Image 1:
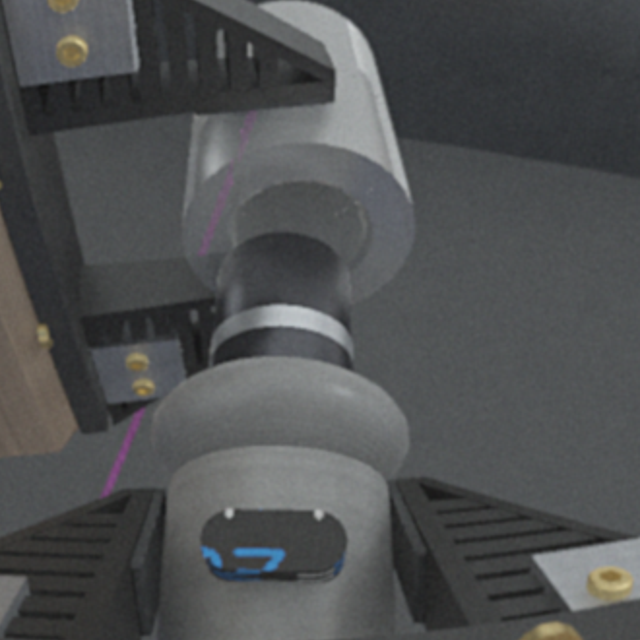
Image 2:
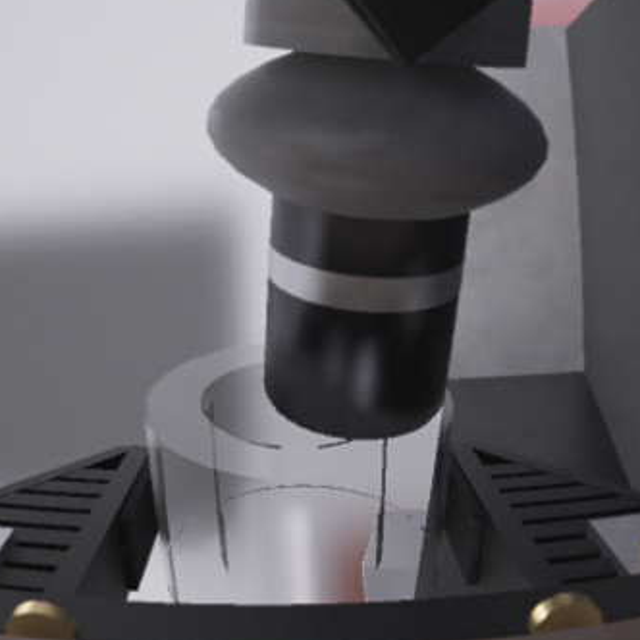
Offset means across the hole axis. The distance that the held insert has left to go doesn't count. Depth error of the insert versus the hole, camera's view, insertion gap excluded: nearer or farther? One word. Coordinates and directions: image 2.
nearer
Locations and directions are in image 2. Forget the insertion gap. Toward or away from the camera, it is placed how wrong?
Too much toward the camera
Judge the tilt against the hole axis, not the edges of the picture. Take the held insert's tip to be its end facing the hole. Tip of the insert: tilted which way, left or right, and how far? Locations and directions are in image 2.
3.7° to the left
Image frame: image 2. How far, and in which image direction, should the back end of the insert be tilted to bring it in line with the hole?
3.7° to the left
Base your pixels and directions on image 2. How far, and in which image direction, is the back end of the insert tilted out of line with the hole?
3.7° to the right
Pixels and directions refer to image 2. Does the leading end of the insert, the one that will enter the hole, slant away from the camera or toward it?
away
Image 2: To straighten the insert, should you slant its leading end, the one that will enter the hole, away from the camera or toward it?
toward
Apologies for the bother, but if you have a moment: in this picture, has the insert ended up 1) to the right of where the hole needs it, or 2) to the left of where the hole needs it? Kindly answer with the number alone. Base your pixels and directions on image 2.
1
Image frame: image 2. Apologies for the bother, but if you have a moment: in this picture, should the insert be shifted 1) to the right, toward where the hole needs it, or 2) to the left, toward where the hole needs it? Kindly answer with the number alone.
2
